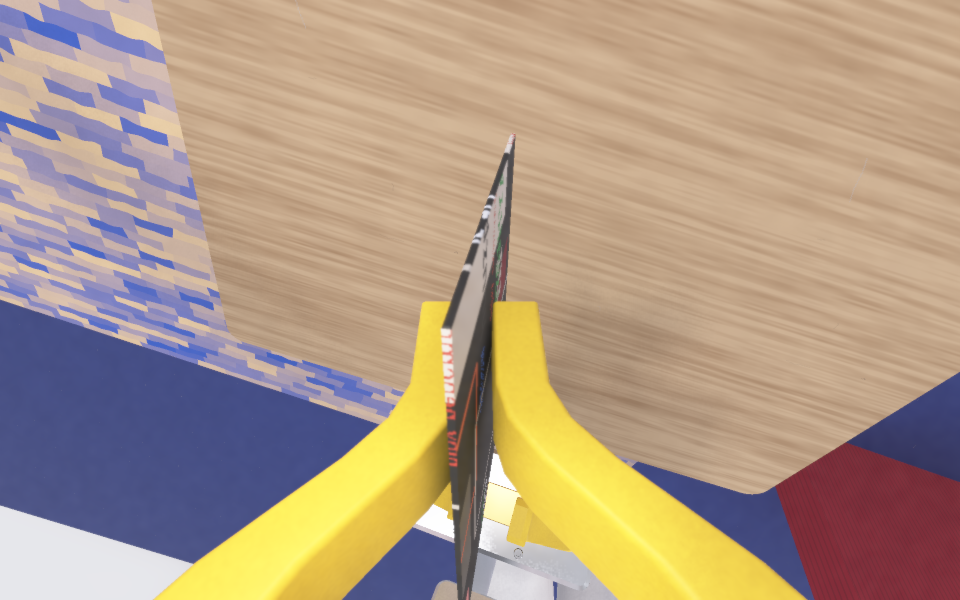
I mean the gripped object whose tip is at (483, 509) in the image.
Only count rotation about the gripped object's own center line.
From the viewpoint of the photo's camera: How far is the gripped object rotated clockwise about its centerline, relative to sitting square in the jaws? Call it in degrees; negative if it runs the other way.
9.5
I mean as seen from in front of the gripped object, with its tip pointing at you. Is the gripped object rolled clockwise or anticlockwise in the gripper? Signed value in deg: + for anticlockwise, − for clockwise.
9.5
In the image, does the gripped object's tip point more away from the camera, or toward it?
away
